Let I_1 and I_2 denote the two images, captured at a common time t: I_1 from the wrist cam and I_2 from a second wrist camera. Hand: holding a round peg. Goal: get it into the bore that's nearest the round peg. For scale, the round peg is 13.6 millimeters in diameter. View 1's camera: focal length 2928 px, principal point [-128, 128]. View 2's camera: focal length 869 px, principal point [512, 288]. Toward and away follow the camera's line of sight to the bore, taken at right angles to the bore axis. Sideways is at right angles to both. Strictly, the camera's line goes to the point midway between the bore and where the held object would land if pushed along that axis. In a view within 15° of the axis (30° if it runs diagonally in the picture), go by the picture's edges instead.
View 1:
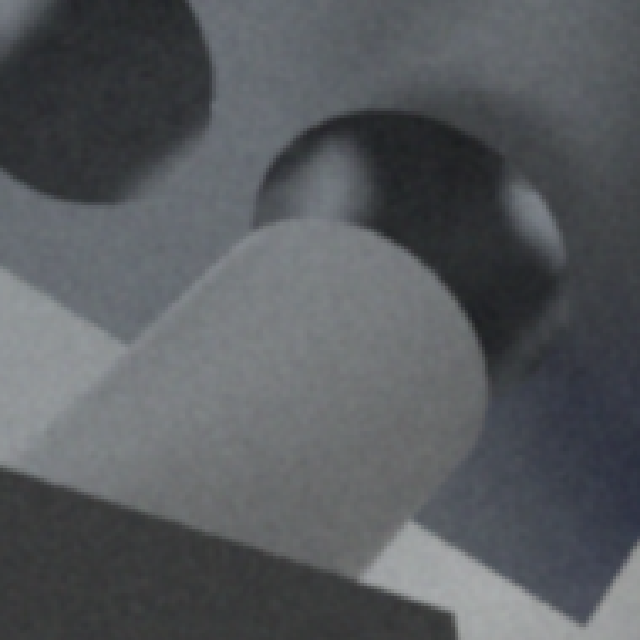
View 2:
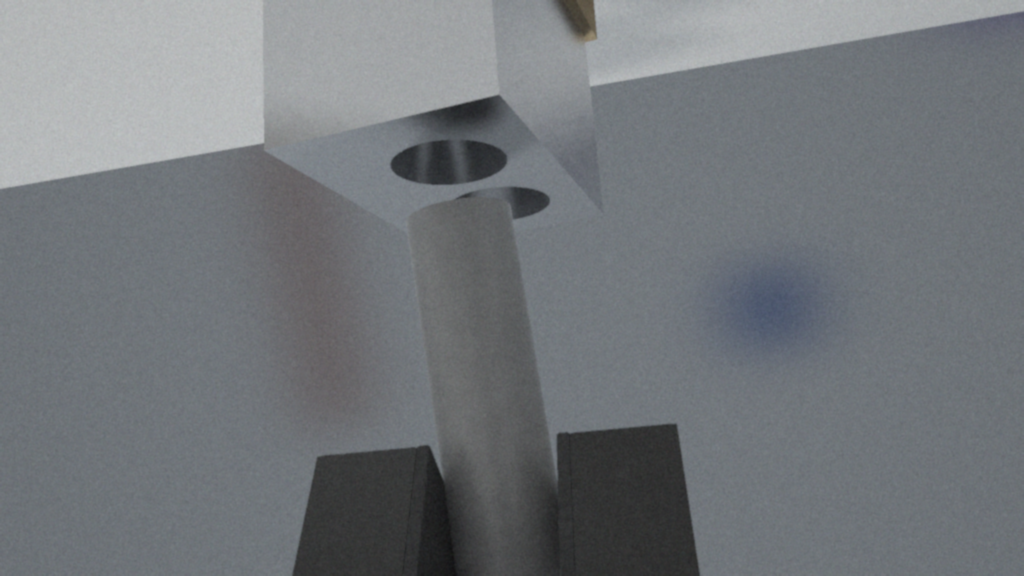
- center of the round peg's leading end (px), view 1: [344, 355]
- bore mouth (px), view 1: [406, 261]
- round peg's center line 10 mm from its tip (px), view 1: [235, 469]
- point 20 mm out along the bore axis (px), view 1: [230, 479]
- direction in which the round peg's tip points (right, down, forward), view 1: [0.57, -0.42, 0.70]
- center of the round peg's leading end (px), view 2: [458, 215]
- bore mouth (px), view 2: [449, 163]
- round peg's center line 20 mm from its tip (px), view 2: [482, 368]
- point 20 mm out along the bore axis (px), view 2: [458, 312]
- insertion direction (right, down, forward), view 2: [-0.08, -0.97, 0.24]
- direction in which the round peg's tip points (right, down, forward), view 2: [-0.16, -0.97, 0.20]
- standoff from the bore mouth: 7 mm
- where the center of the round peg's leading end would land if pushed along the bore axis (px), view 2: [454, 161]
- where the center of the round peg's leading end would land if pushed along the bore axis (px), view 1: [404, 280]

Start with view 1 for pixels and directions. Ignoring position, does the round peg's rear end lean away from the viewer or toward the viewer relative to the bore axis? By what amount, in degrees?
4° away

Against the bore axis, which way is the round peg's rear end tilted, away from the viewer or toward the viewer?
away

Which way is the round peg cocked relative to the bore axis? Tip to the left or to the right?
right

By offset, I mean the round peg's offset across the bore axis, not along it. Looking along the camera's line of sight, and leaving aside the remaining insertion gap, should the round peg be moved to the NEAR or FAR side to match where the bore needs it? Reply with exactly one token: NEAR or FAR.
NEAR

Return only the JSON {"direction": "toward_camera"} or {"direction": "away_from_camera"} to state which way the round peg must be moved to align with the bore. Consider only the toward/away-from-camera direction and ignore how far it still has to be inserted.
{"direction": "toward_camera"}

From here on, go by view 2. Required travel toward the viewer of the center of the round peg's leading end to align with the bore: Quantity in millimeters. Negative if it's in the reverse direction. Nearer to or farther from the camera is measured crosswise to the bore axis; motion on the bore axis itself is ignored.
-1

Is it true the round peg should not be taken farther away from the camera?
No

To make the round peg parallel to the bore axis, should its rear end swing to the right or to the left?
left

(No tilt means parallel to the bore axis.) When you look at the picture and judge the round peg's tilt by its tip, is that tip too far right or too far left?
The tip is too far left.

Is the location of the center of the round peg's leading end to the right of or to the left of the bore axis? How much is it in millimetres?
1 mm right
